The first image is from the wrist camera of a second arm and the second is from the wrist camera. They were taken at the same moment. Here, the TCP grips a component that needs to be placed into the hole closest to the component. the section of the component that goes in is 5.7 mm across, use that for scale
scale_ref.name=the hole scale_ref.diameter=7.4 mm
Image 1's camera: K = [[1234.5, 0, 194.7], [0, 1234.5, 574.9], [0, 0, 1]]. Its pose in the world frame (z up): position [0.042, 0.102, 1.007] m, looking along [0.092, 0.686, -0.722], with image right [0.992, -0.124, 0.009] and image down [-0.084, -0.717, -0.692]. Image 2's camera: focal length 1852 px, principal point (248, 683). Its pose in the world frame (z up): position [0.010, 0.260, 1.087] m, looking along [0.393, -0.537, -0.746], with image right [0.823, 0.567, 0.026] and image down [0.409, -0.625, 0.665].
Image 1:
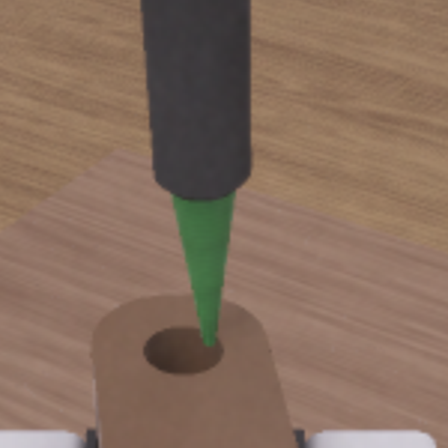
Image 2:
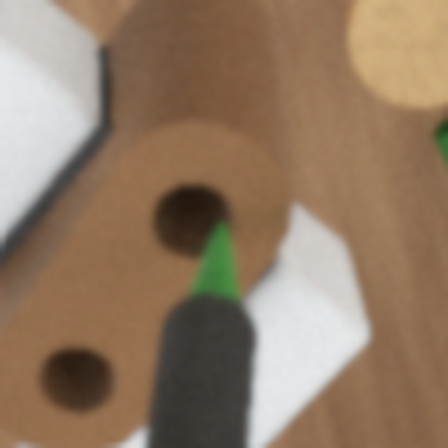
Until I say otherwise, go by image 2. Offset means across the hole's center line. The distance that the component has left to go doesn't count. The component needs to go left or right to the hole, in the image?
Left
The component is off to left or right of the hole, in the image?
Right
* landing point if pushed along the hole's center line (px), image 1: (209, 343)
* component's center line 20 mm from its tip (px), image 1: (201, 143)
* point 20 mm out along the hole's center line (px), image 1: (184, 146)
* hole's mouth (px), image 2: (193, 221)
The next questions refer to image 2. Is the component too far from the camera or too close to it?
Too far from the camera, by 0.8 mm.
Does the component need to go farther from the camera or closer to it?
Closer to the camera, by 0.8 mm.
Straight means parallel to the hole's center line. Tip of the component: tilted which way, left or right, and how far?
4° to the right
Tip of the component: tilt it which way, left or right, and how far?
4° to the left
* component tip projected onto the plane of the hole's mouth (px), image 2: (222, 229)
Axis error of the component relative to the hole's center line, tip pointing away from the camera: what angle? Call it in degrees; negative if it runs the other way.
0
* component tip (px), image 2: (222, 230)
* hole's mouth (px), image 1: (183, 350)
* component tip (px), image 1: (209, 342)
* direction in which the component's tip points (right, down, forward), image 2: [0.05, -0.67, 0.74]
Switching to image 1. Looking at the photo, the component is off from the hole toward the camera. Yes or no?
No
